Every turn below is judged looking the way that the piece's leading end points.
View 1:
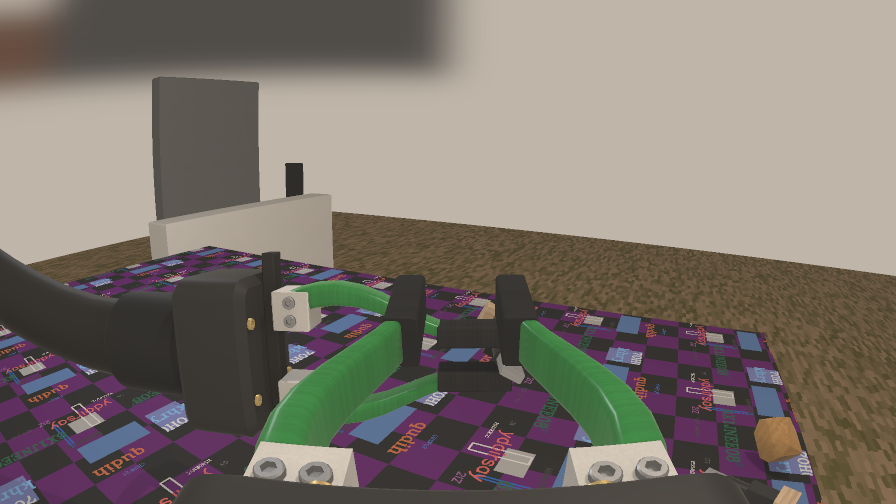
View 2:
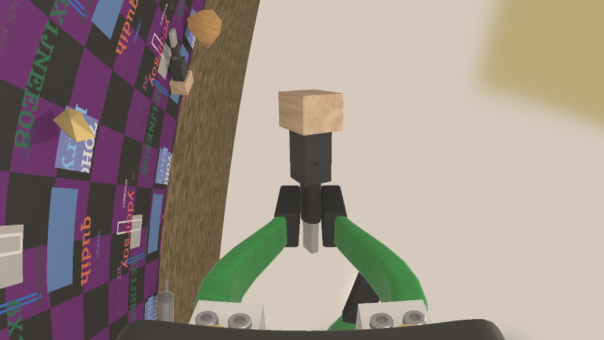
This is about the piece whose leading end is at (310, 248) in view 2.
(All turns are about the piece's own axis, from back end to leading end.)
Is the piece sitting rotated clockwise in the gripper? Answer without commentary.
no
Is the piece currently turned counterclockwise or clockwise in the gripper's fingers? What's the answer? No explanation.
counterclockwise
